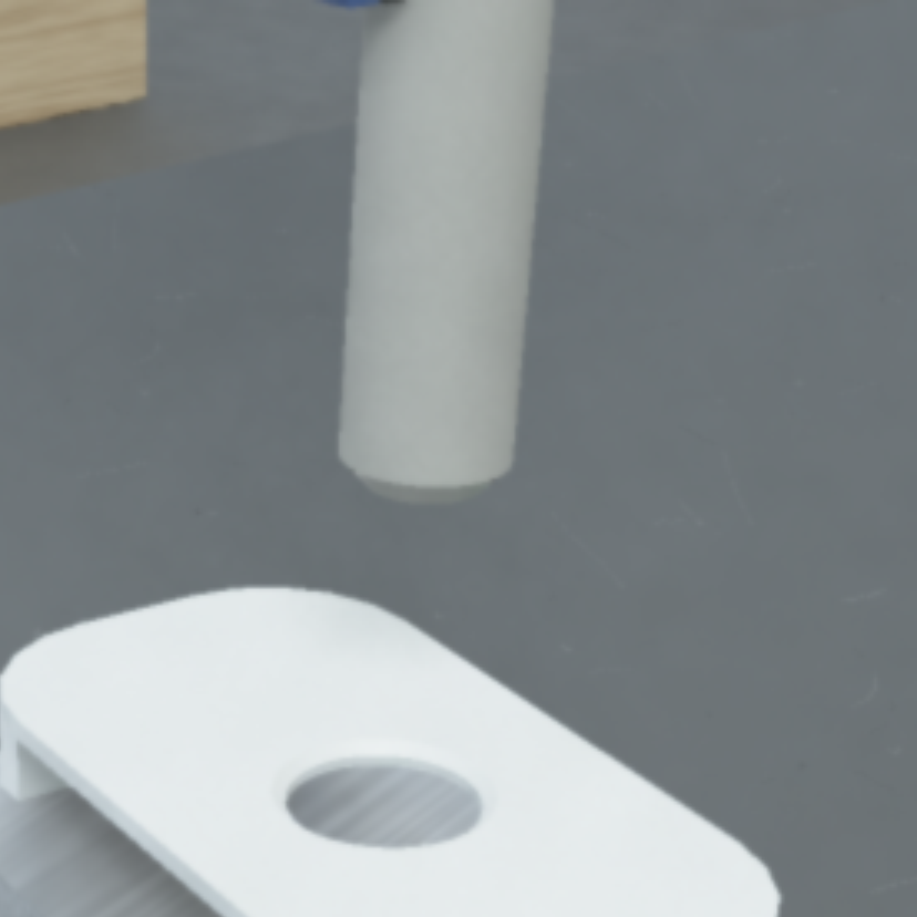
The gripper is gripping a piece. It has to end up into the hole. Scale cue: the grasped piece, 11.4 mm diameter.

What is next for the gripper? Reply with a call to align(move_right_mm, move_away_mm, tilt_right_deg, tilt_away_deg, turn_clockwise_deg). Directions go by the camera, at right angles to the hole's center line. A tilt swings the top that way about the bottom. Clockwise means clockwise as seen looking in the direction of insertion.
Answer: align(-1.4, 1.7, -1, -3, 0)
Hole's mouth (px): (384, 791)
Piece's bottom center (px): (423, 483)
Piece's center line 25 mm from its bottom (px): (451, 94)
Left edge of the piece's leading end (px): (365, 479)
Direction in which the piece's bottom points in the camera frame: [-0.03, 0.86, 0.50]
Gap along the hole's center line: 24 mm
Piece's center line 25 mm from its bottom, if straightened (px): (446, 99)
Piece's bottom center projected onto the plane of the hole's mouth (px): (403, 804)
